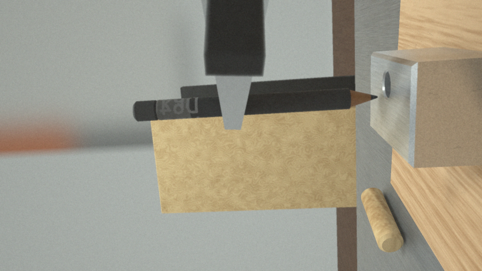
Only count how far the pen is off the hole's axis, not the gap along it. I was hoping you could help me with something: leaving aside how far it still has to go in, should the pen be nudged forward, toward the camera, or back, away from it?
forward
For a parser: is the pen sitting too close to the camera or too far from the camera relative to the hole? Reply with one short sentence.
It is too far from the camera.
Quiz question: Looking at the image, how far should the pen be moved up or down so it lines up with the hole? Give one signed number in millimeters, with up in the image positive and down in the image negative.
+4.7 mm
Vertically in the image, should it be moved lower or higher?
Higher
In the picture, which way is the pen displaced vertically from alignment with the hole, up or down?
Down
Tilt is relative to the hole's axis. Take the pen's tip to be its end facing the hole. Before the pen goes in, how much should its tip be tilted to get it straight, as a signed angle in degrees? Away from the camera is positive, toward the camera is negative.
-3°
